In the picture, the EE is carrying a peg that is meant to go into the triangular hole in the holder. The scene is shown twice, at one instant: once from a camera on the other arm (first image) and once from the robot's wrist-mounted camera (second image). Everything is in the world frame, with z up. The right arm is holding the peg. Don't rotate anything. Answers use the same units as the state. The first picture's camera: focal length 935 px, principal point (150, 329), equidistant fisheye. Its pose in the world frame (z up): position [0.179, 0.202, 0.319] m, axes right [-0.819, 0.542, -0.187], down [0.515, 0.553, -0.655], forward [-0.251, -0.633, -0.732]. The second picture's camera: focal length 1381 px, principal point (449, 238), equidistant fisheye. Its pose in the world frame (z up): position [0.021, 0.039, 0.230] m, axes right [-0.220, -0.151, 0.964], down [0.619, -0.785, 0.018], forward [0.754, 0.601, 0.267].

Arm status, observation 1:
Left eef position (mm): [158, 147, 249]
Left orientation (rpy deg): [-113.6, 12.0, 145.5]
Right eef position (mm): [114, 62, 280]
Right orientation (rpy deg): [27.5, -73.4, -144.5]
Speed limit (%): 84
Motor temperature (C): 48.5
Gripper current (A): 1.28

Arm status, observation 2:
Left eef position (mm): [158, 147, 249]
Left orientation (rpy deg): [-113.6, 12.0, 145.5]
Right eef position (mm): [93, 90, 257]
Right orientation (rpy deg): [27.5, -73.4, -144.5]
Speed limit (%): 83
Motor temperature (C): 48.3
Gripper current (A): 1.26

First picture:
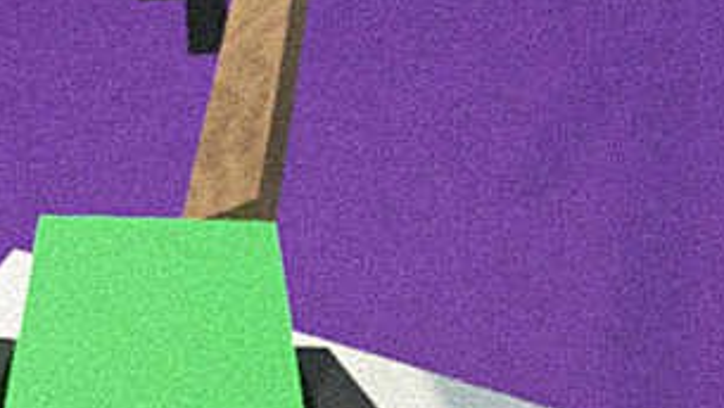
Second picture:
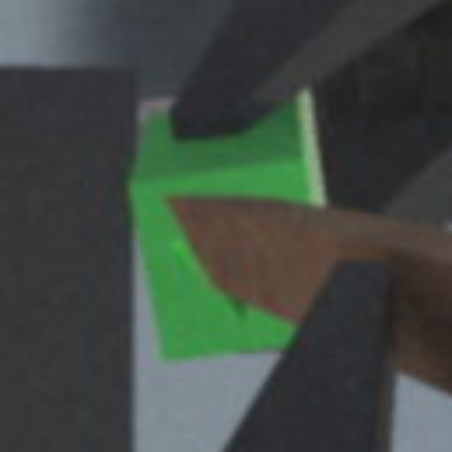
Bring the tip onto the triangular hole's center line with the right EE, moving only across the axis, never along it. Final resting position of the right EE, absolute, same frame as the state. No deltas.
[100, 85, 259]
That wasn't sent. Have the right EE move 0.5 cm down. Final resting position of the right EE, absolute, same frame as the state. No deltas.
[93, 90, 252]
